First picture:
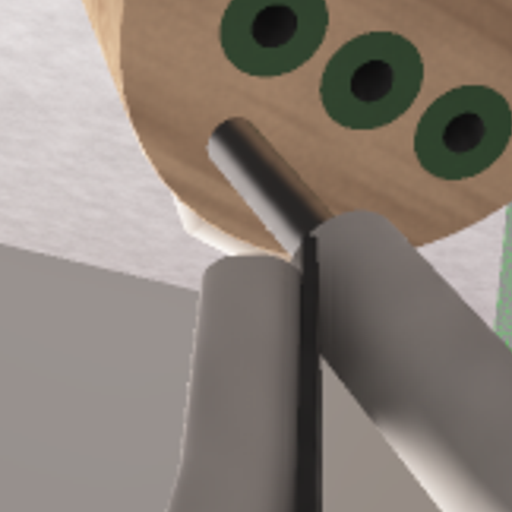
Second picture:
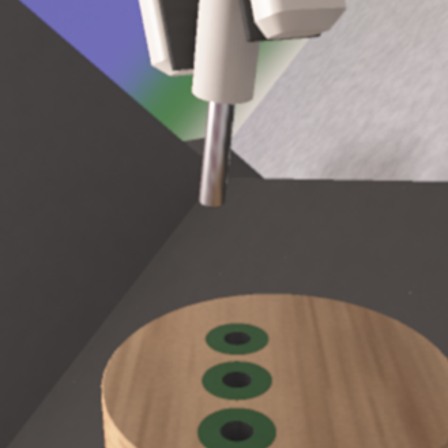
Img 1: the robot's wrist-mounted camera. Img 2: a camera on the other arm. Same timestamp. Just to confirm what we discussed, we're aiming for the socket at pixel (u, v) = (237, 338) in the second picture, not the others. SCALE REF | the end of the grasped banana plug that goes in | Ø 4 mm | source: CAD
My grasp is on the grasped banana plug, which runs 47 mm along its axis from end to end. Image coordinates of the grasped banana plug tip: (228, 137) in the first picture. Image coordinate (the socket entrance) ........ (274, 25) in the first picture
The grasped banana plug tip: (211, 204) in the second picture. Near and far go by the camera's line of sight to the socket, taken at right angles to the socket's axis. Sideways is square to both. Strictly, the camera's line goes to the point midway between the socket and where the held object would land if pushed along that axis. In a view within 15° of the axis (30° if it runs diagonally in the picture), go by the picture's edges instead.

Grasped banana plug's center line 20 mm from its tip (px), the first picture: (357, 288)
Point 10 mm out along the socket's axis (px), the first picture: (309, 83)
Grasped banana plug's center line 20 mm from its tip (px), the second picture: (224, 80)
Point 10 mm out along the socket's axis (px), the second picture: (237, 279)
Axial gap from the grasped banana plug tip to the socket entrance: 19.0 mm
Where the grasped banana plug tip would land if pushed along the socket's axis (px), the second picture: (213, 312)
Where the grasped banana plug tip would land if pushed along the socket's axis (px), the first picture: (171, 20)
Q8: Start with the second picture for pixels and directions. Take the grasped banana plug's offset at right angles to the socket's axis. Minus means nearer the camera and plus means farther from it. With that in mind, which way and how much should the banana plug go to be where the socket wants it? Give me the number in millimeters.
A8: -8.6 mm
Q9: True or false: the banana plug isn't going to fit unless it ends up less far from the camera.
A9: True
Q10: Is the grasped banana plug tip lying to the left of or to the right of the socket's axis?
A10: Left
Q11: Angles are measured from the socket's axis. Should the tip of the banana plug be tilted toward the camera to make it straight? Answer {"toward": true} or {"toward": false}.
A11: {"toward": true}
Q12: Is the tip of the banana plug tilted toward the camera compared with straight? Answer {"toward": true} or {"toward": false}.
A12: {"toward": false}
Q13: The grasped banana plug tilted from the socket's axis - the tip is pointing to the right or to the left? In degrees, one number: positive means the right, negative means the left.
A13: -6
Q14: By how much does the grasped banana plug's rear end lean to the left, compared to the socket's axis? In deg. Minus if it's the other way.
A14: -6
